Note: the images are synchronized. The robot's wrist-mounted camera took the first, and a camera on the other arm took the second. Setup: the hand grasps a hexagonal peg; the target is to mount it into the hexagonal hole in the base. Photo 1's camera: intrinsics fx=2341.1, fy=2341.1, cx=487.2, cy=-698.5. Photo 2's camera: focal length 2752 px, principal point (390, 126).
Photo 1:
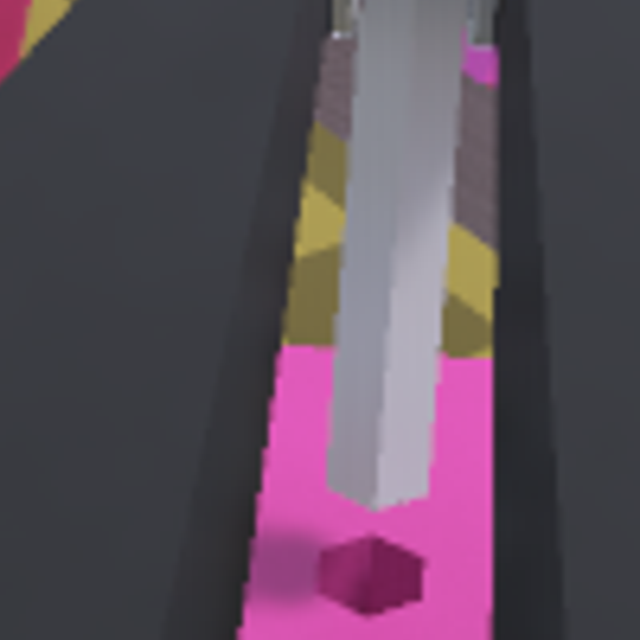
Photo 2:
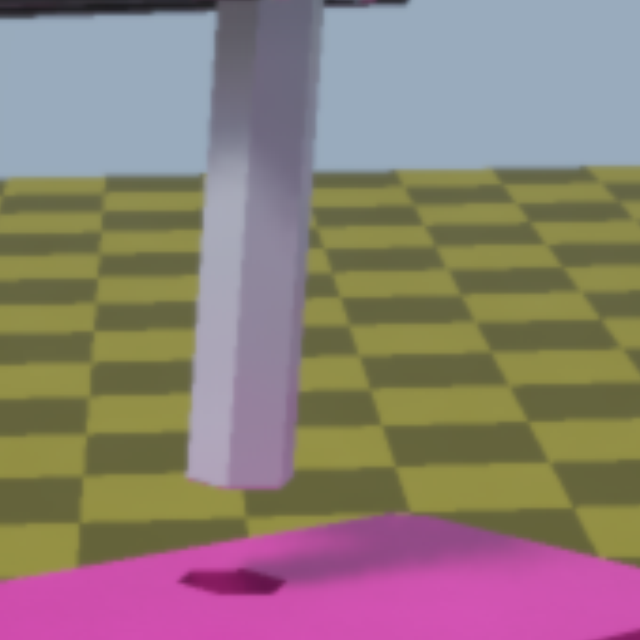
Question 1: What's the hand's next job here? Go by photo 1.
It's lined up and straight, so push it straight in.
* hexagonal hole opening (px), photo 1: (370, 574)
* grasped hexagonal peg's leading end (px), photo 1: (377, 474)
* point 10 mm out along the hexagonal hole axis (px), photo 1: (379, 453)
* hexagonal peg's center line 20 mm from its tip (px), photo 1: (396, 226)
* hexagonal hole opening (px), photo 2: (232, 581)
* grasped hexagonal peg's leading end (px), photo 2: (240, 480)
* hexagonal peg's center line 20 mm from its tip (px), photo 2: (256, 230)
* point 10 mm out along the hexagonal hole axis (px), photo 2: (241, 457)
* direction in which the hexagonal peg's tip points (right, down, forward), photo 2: [-0.07, 1.00, 0.07]
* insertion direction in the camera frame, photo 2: [-0.07, 1.00, 0.07]
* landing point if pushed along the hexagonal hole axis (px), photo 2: (233, 581)
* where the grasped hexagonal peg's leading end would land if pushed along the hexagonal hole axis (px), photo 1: (369, 574)
